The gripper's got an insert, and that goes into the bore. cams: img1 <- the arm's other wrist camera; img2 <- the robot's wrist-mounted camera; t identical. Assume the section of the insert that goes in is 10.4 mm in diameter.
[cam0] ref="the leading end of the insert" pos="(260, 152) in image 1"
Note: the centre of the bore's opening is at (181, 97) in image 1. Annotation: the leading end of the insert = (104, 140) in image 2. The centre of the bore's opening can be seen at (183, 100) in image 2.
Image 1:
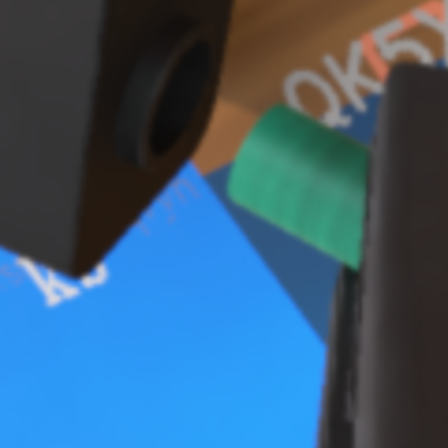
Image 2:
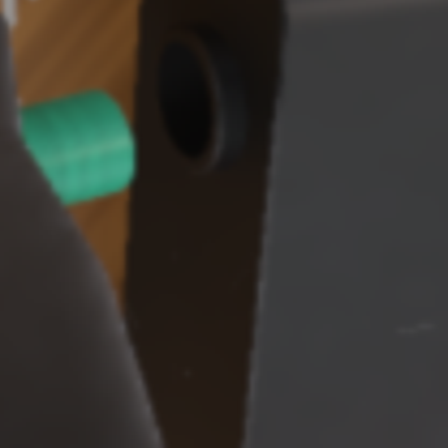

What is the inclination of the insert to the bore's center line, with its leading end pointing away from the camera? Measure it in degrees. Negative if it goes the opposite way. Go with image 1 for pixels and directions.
+7
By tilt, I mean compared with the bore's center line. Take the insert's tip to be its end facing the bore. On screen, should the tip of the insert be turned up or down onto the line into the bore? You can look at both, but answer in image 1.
down
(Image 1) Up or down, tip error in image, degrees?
Up 6°
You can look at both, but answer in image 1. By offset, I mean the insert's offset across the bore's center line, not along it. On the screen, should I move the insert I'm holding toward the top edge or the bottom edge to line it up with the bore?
top
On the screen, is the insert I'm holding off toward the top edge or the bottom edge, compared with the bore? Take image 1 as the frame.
bottom
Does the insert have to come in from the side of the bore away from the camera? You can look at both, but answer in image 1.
No
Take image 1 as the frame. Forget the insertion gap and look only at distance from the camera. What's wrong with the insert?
Too close to the camera.
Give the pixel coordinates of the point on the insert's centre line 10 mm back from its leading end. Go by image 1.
(347, 198)
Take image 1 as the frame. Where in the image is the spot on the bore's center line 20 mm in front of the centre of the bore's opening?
(361, 169)
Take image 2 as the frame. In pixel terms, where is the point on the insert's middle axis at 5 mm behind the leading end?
(61, 151)
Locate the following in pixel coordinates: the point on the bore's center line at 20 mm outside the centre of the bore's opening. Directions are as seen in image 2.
(2, 129)
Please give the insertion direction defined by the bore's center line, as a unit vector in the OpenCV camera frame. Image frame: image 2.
[0.95, -0.12, 0.29]
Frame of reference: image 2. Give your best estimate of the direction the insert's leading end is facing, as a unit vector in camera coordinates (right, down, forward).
[0.89, -0.17, 0.42]
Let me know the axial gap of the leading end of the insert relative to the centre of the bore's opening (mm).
11 mm
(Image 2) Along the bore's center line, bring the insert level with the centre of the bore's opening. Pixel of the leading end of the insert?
(201, 124)
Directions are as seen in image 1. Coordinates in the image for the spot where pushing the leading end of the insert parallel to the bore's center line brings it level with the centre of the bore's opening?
(162, 112)
